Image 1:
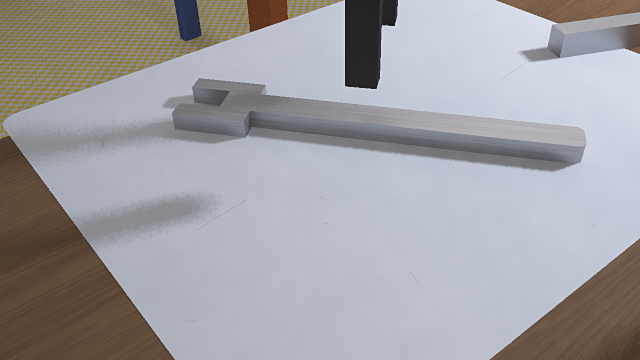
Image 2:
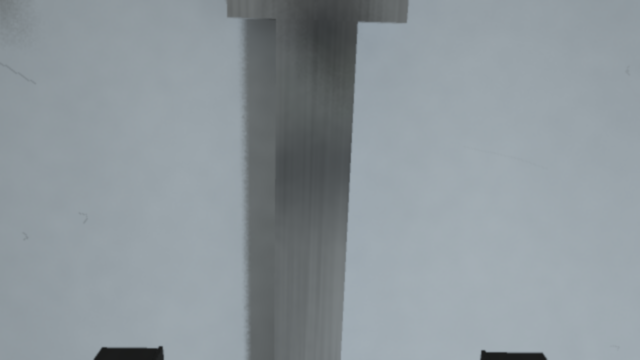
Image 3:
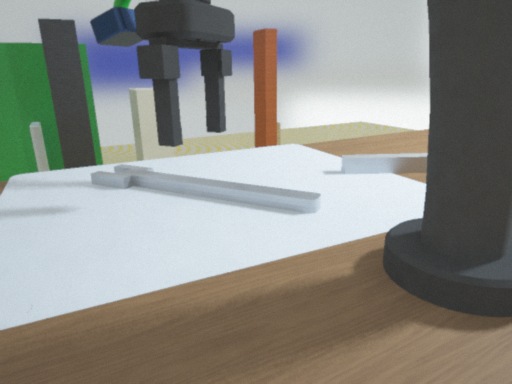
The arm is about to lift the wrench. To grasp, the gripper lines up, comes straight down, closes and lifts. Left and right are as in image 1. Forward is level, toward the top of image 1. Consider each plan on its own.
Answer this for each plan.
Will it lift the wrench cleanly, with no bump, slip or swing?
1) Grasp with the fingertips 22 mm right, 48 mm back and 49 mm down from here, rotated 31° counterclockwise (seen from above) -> No.
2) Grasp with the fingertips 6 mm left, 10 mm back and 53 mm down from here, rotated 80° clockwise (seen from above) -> No.
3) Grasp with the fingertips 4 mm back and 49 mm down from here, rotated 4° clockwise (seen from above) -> Yes.
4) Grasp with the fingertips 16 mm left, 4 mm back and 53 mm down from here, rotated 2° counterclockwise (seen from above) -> Yes.
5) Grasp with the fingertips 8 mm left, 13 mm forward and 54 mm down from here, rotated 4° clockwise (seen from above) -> Yes.
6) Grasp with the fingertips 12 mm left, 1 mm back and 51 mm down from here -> Yes.
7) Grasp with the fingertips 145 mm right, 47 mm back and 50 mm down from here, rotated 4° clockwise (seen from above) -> No.
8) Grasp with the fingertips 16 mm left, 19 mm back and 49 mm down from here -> Yes.
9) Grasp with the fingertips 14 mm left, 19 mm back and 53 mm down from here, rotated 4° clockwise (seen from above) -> Yes.
